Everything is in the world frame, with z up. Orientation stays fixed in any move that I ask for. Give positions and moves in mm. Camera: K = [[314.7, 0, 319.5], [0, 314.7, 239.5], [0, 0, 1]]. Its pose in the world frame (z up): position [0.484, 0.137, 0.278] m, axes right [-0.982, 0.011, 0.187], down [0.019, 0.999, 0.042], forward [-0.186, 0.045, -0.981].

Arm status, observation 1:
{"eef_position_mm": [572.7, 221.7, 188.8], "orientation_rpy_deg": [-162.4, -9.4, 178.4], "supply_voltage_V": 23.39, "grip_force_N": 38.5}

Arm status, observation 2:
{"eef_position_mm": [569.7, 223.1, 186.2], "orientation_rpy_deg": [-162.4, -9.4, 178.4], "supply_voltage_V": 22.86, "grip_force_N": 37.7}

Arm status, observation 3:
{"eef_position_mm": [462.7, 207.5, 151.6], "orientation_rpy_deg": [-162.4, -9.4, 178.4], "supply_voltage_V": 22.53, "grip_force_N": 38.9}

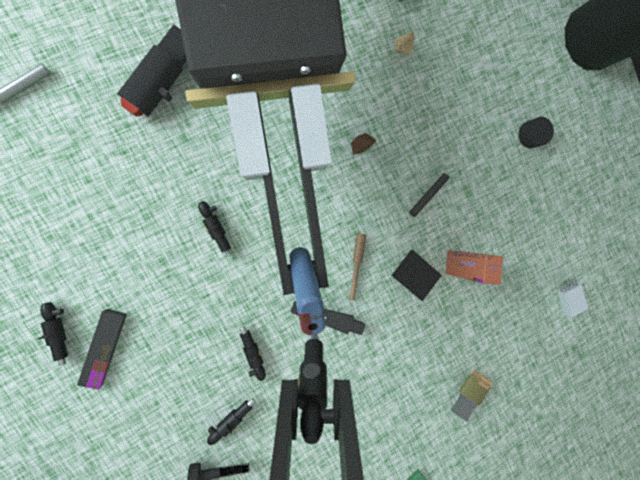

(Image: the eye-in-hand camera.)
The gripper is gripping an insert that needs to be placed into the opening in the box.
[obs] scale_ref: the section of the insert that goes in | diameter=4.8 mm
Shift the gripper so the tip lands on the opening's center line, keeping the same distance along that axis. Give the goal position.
[463.3, 203.5, 153.7]

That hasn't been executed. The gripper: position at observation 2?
[569.7, 223.1, 186.2]

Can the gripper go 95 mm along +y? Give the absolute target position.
[462.7, 302.5, 151.6]
